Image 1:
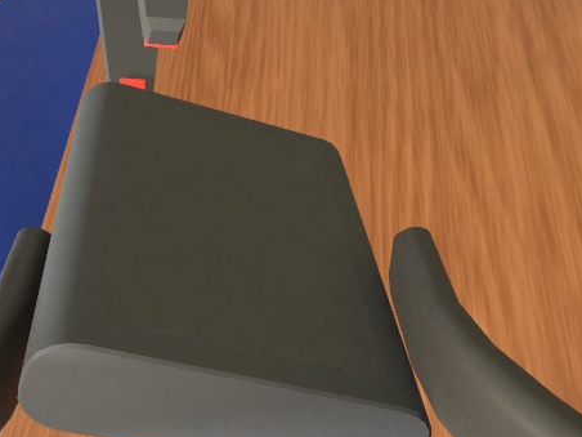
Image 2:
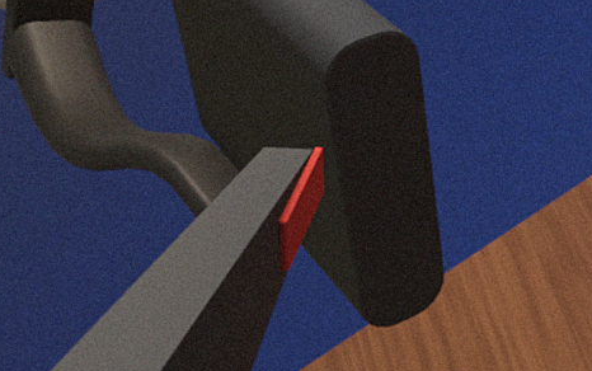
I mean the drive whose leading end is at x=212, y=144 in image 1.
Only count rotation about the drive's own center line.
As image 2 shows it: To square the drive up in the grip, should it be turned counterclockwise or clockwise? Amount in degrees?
18° clockwise
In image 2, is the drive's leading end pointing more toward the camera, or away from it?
Toward
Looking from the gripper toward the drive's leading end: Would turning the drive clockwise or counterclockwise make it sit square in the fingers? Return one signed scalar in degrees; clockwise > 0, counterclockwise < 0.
-18
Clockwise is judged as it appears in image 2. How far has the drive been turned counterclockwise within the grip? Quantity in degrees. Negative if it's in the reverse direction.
18
